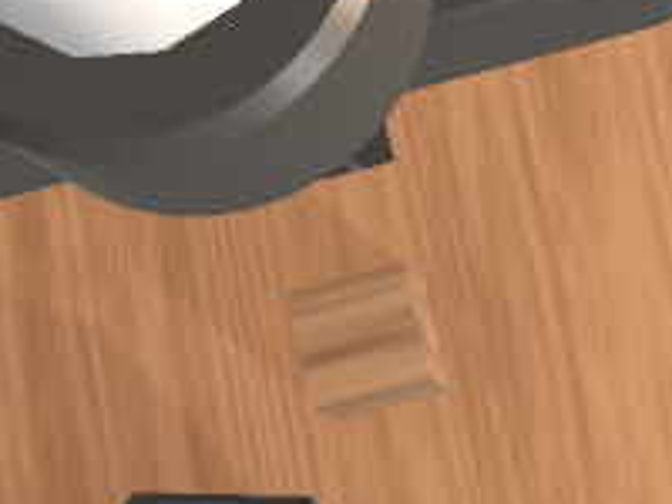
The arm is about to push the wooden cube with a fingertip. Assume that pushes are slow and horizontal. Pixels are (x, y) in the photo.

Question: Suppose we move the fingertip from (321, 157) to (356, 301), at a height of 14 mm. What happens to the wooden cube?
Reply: It slides along with almost no turn.
